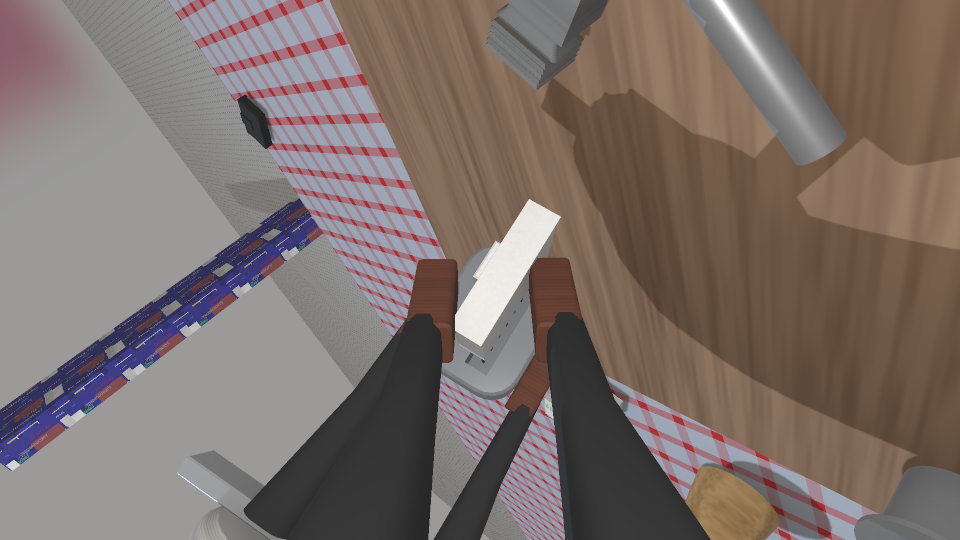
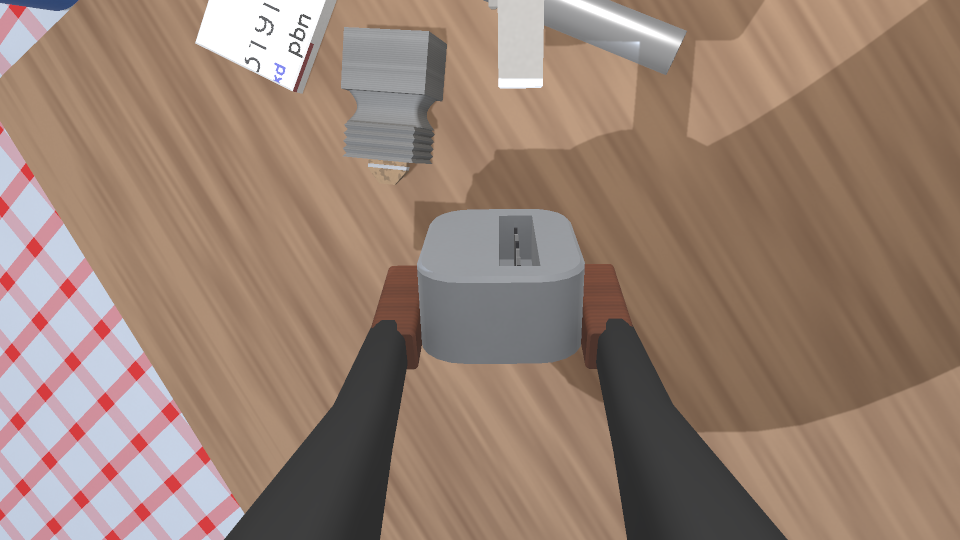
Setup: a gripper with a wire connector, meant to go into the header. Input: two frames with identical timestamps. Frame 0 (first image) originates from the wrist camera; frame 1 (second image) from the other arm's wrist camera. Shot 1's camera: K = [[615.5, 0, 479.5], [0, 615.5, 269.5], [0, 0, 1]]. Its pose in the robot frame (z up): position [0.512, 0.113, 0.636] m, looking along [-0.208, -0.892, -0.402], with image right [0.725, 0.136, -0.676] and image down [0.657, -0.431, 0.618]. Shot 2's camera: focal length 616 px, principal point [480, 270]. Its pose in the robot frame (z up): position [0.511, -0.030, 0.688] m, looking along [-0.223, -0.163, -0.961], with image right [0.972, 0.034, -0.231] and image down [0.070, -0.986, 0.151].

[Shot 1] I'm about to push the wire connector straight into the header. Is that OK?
Yes. It's lined up and straight, so slide it straight in.
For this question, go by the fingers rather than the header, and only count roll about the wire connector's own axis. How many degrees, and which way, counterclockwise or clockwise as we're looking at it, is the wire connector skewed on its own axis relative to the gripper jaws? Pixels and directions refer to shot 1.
31.9 degrees clockwise
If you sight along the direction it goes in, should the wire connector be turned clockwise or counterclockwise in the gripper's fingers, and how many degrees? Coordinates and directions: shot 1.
Counterclockwise, 31.9 degrees
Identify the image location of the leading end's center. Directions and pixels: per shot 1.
[504, 300]
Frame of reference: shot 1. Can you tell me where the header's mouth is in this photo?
[502, 324]
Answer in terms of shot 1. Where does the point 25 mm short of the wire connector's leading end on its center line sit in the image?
[505, 270]
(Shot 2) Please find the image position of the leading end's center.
[517, 79]
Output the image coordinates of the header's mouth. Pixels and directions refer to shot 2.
[517, 237]
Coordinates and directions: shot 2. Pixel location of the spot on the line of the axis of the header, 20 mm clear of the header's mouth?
[517, 132]
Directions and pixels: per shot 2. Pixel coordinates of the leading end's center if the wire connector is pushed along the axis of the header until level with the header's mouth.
[517, 238]
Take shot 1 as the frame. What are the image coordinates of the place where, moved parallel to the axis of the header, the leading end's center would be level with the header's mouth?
[502, 324]
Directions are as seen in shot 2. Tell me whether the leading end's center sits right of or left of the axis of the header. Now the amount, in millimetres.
0.0 mm
